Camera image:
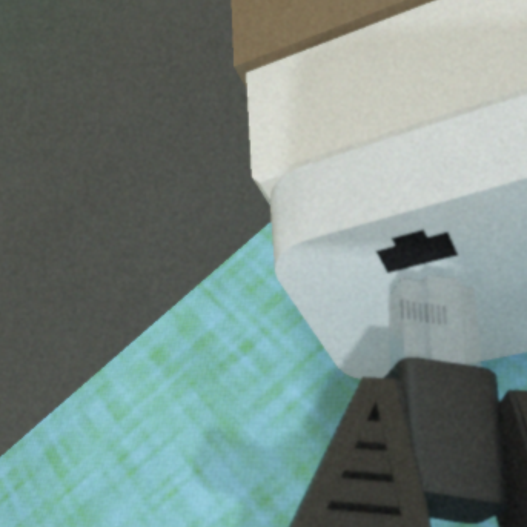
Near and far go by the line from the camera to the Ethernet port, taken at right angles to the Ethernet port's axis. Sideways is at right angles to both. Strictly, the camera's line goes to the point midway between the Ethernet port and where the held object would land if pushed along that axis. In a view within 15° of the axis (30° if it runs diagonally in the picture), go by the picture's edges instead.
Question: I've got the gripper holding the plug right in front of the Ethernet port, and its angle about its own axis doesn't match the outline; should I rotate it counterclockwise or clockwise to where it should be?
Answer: Rotate it 34° counterclockwise.

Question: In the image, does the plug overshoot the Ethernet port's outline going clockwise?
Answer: Yes.

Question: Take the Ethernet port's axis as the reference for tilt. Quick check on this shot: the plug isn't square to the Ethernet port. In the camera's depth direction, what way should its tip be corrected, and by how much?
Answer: Away from the camera, 7°

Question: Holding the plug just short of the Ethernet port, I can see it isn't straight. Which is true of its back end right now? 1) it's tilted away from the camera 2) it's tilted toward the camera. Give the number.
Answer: 1

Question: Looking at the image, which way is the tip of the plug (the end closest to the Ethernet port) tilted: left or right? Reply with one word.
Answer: right

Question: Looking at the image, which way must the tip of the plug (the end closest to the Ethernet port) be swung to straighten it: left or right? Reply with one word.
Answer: left

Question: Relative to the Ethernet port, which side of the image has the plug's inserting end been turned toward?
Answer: Right

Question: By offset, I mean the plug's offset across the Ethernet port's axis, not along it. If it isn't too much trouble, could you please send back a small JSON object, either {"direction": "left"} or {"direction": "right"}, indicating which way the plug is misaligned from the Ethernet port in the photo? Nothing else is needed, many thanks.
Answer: {"direction": "right"}

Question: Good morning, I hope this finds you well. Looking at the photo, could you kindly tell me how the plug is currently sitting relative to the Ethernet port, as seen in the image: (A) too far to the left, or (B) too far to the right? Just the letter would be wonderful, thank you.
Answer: B

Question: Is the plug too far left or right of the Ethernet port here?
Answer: right
